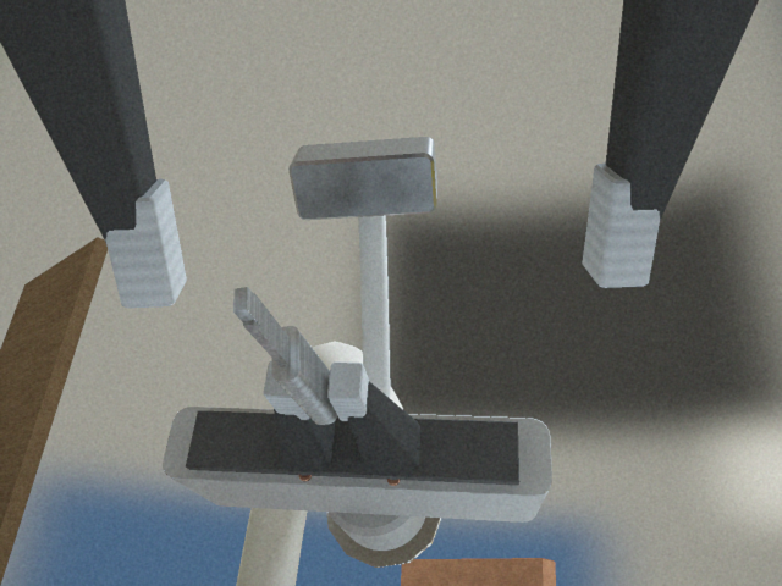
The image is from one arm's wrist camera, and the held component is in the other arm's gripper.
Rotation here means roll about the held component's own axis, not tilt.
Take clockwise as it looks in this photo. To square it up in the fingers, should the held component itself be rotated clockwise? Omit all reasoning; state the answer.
yes

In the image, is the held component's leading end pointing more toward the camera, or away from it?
toward
